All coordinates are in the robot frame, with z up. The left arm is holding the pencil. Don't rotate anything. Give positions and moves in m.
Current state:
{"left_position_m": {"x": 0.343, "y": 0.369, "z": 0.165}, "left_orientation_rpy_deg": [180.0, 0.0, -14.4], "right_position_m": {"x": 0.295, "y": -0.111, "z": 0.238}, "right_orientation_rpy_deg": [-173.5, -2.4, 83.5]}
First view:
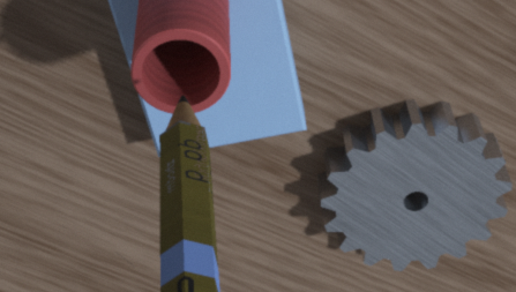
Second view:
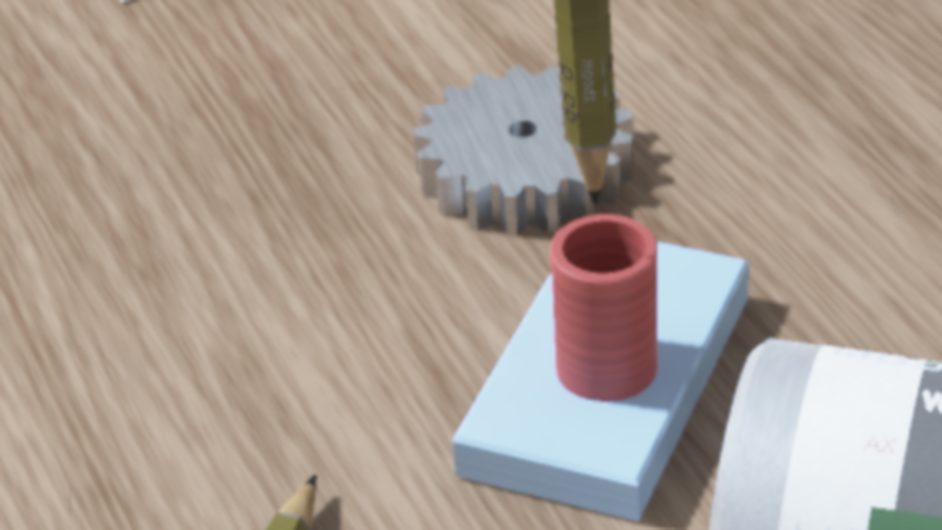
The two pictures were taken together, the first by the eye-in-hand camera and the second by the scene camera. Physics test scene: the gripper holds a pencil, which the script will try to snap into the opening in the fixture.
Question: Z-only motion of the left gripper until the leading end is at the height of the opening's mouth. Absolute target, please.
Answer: {"x": 0.343, "y": 0.369, "z": 0.154}
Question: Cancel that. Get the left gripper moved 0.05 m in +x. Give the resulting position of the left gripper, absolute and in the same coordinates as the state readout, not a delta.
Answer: {"x": 0.393, "y": 0.369, "z": 0.165}
